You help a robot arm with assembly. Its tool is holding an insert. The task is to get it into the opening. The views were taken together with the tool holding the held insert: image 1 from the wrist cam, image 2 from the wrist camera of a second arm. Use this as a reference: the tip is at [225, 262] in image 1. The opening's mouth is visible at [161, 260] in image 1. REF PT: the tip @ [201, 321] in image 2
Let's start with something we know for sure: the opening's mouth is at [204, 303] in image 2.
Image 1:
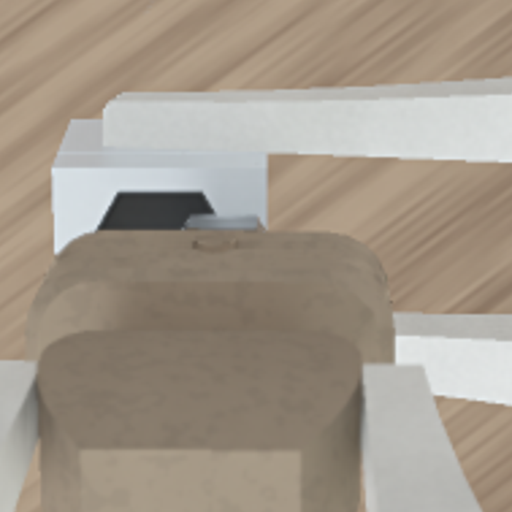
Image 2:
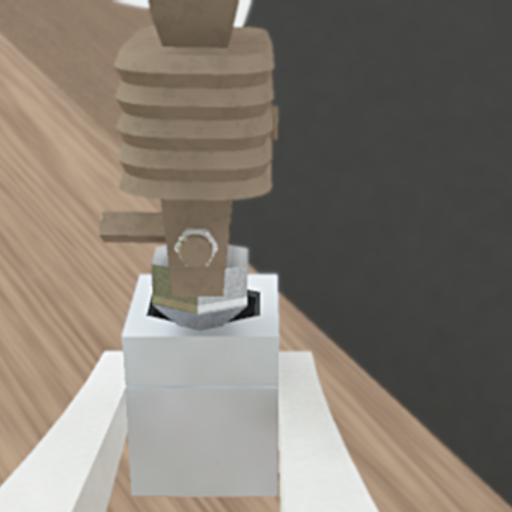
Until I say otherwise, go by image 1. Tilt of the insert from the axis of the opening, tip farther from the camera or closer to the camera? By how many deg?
farther, 1°

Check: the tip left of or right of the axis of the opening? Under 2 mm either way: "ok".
right

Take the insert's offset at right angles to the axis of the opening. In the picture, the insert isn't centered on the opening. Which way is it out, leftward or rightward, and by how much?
Rightward, 6.7 mm

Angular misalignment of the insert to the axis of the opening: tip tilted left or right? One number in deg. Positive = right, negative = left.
+2

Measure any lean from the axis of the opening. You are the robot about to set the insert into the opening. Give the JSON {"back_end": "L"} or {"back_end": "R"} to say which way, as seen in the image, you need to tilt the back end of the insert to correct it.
{"back_end": "R"}
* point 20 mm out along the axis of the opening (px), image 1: [153, 319]
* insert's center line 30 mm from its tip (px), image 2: [199, 84]
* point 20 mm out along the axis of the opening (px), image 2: [201, 157]
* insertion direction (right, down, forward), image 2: [0.00, 0.90, 0.43]
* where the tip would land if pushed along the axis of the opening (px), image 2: [201, 322]
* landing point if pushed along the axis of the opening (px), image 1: [225, 261]
